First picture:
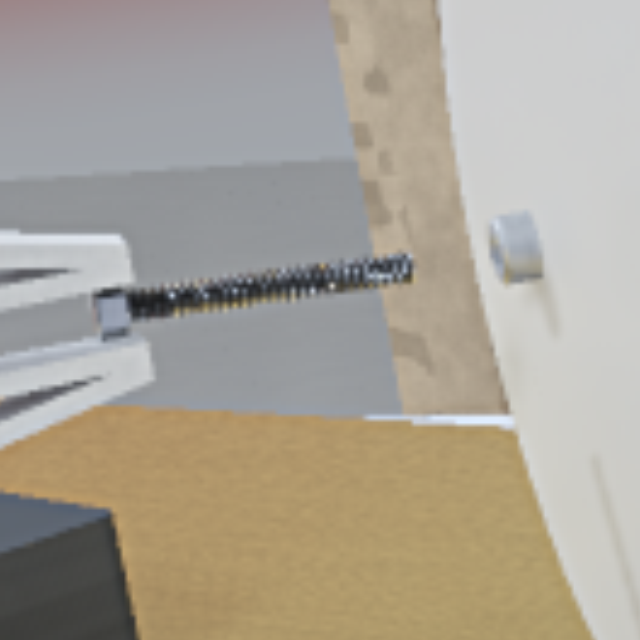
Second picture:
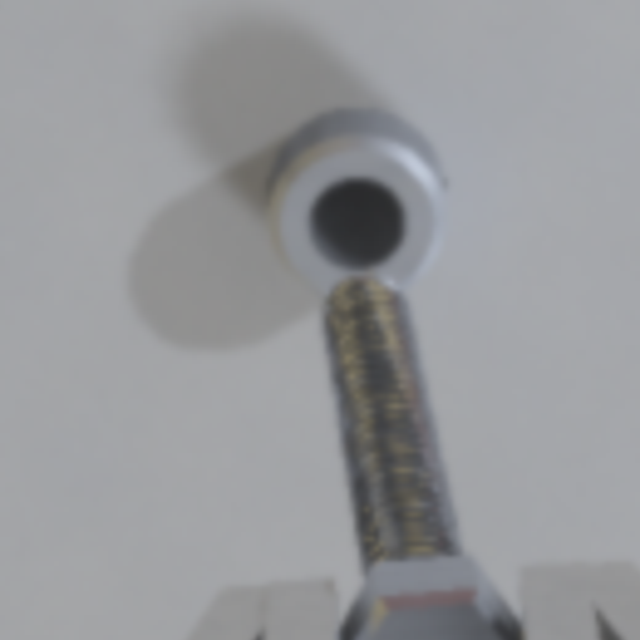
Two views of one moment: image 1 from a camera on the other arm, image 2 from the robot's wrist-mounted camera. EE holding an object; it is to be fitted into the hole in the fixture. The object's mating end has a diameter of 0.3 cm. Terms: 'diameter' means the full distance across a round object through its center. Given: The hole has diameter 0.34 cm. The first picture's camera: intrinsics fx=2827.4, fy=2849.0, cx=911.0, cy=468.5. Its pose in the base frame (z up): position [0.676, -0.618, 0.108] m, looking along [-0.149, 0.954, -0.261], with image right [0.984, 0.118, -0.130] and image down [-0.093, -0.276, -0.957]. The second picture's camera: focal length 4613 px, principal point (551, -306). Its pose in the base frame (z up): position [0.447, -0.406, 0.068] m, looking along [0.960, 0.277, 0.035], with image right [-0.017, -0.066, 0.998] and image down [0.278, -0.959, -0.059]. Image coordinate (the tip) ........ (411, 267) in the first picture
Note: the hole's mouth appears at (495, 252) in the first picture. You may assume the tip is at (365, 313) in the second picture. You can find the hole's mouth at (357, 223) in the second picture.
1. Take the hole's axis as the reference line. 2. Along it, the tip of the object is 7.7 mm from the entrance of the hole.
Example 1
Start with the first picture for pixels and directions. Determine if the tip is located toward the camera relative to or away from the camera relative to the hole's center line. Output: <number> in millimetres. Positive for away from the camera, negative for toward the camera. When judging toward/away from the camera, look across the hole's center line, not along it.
-0.4
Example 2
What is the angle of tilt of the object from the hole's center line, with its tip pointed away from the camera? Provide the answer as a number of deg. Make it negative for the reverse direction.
1
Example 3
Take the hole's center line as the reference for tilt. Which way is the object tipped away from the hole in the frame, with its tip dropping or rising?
dropping
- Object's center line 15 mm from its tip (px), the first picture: (238, 291)
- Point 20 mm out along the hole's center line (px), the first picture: (270, 296)
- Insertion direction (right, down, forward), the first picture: [0.92, -0.22, 0.33]
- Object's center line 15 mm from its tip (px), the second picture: (400, 496)
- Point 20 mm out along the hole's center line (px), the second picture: (361, 445)
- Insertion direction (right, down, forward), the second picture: [-0.05, -0.22, 0.97]
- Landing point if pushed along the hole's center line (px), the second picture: (363, 234)
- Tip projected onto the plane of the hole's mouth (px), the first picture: (496, 250)
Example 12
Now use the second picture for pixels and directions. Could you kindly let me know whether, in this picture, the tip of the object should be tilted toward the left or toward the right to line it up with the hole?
The tip should be tilted toward the right.
